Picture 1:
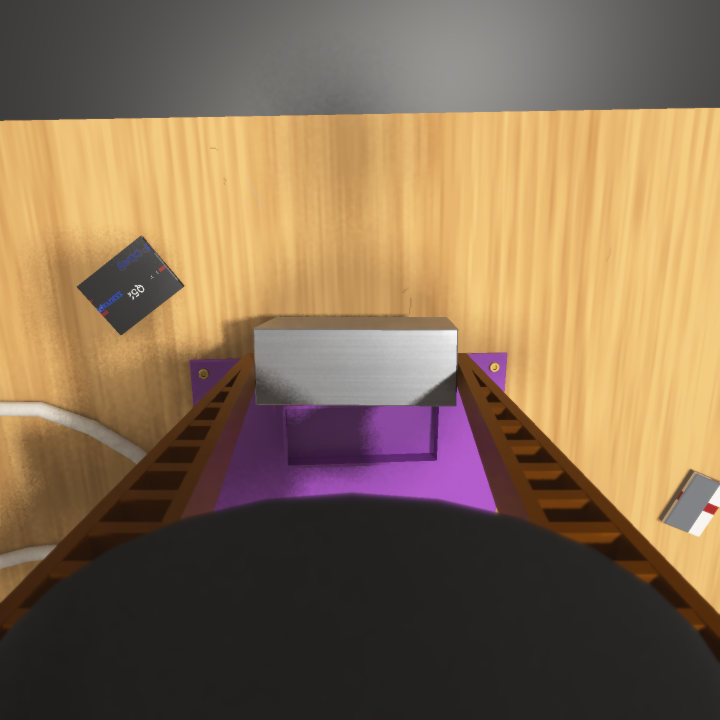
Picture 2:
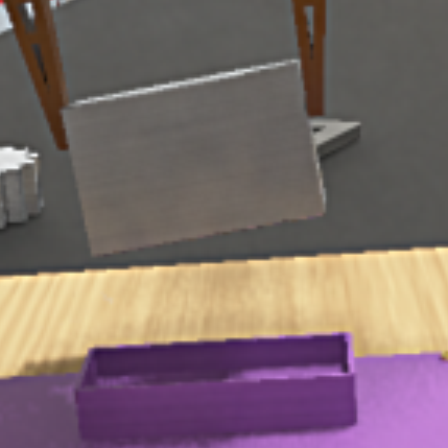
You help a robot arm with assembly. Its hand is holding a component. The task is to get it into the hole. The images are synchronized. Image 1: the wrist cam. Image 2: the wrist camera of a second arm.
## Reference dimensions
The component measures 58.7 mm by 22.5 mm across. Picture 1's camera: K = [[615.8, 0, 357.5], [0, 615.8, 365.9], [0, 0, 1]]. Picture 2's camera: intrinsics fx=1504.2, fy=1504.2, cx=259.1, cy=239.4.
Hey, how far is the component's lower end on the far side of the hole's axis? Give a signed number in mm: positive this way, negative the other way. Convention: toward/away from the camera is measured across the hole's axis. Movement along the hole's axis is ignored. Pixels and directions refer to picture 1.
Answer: -41.0
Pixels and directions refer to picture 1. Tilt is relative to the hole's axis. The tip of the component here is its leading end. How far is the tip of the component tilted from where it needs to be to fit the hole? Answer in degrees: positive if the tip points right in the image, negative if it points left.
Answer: +5°
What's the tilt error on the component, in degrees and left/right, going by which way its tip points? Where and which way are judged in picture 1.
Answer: 5° right
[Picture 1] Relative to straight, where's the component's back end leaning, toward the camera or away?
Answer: It's leaning toward the camera.
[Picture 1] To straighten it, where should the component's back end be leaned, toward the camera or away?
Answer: It should be leaned away from the camera.
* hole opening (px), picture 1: [362, 435]
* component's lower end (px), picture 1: [361, 349]
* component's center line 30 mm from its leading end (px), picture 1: [356, 363]
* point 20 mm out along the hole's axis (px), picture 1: [367, 457]
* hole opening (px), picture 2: [216, 360]
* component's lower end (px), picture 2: [212, 229]
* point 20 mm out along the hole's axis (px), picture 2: [209, 278]
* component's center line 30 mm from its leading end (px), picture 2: [188, 113]
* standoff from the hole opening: 19.2 mm
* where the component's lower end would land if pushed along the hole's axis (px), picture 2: [218, 301]
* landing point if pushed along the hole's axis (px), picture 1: [357, 335]
